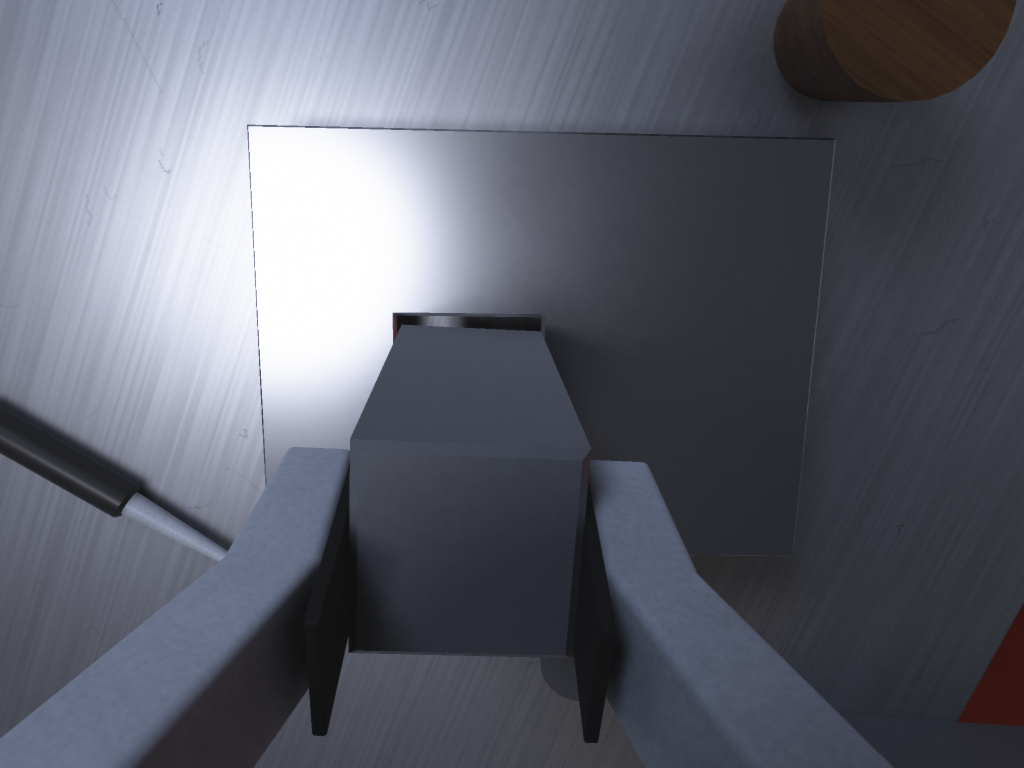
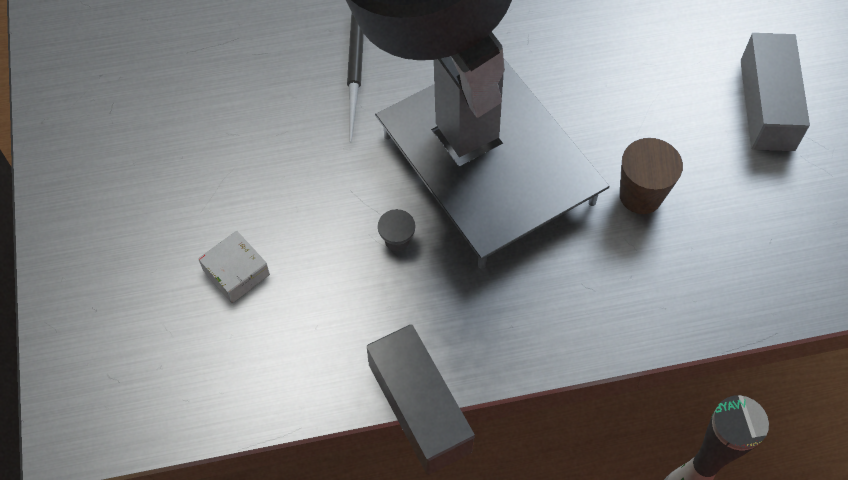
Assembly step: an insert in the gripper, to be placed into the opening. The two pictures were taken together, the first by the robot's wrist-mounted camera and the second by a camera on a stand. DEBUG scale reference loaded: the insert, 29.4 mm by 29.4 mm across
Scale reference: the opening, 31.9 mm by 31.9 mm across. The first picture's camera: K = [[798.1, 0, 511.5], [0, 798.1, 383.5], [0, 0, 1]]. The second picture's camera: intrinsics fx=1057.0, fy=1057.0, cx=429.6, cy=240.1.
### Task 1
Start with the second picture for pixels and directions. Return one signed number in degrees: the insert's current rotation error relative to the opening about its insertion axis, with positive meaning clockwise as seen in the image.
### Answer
2
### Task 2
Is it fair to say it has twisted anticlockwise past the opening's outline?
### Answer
No
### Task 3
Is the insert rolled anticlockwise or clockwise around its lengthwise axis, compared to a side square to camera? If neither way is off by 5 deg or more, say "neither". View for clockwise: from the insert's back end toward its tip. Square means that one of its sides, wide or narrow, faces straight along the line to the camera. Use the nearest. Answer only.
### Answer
Anticlockwise
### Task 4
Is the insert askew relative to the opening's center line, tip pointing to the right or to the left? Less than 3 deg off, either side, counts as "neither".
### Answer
neither
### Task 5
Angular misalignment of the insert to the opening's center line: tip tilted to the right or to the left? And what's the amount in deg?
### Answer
2 deg right
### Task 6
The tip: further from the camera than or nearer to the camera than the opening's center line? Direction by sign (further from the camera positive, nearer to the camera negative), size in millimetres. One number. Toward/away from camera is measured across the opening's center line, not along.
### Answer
0.0
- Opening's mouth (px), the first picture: [468, 387]
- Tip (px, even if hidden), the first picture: [468, 393]
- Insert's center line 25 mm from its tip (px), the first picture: [468, 429]
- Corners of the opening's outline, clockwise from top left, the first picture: [396, 315], [541, 317], [538, 456], [398, 455]
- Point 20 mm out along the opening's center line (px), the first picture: [467, 410]
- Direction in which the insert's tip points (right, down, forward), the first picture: [-0.05, -0.26, 0.96]
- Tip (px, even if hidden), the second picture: [467, 131]
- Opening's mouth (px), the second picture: [467, 136]
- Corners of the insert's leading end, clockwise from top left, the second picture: [438, 125], [474, 106], [496, 137], [459, 156]
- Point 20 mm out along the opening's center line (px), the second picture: [468, 118]
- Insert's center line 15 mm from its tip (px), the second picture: [467, 118]
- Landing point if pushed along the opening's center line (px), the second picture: [467, 136]
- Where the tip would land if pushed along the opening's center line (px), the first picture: [468, 387]
